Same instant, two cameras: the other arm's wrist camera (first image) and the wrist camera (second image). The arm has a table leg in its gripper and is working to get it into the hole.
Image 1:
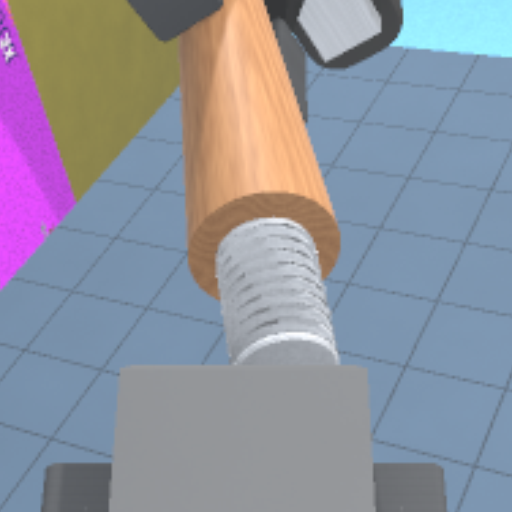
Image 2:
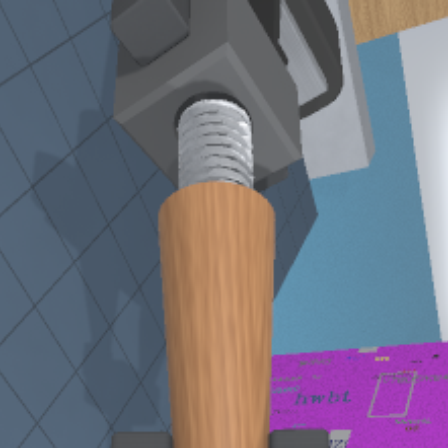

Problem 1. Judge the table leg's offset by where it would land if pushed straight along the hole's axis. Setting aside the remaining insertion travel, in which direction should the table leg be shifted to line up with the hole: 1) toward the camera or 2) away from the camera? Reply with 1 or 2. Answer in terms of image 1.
2

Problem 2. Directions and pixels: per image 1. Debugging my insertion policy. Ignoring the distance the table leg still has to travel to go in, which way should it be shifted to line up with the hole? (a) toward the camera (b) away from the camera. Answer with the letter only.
b

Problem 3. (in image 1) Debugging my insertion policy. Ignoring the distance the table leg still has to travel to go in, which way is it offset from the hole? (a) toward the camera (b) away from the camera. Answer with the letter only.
a

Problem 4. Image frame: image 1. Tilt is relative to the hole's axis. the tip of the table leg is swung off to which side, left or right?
right

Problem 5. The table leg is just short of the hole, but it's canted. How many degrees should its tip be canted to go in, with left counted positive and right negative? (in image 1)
+8°

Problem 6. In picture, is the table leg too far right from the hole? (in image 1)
Yes

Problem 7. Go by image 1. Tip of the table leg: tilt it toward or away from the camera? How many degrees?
Away, 4°
